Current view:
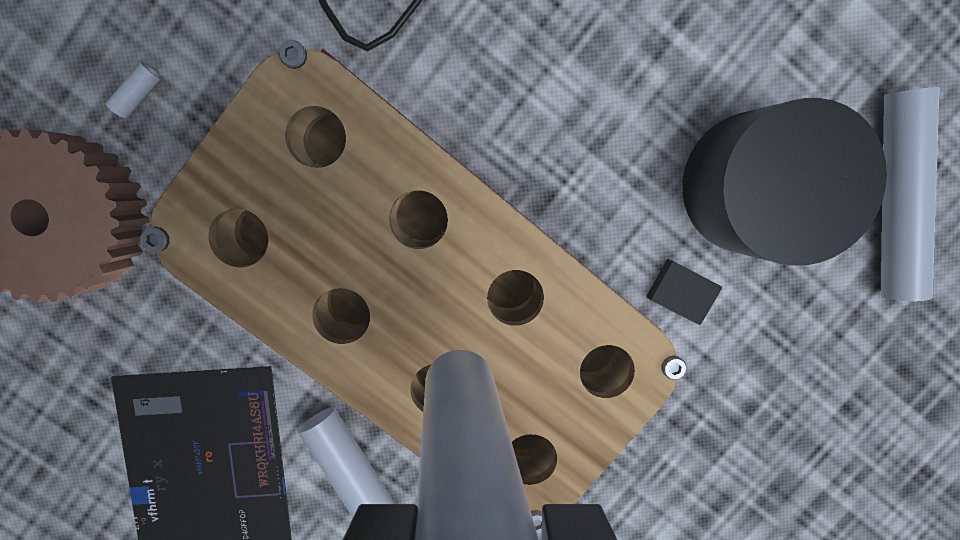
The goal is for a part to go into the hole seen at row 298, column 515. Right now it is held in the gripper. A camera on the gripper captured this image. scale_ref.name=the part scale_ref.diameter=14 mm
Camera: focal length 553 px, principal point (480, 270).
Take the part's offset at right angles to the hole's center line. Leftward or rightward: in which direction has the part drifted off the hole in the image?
Leftward
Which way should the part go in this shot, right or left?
It should go right.
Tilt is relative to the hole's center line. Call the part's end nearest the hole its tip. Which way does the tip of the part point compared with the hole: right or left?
Left
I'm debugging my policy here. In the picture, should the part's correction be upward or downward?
Upward
